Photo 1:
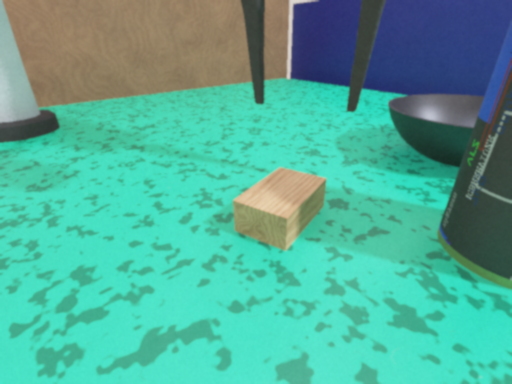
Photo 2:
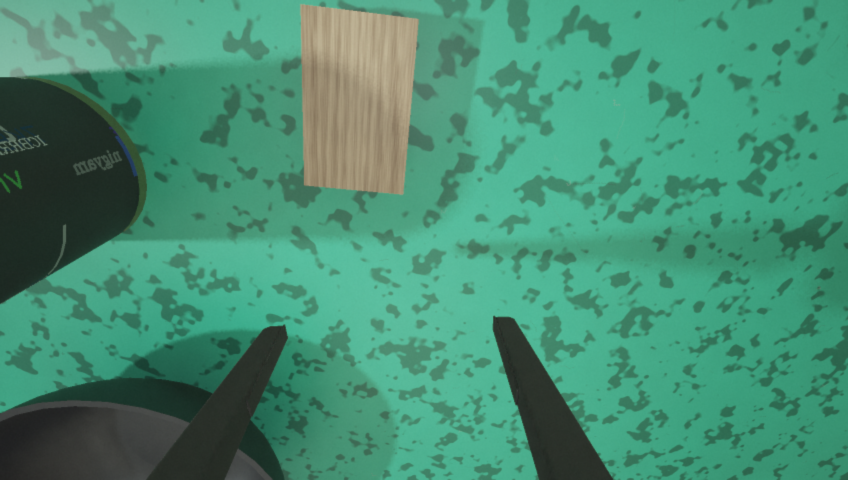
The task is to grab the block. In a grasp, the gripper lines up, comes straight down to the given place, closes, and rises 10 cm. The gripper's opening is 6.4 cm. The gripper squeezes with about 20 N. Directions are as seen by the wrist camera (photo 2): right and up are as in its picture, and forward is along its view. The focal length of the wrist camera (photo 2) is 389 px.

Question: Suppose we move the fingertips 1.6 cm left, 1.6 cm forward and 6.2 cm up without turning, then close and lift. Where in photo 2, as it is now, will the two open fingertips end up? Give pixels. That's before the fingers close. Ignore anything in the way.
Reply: (257, 144) and (440, 138)

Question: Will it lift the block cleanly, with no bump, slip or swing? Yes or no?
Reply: Yes
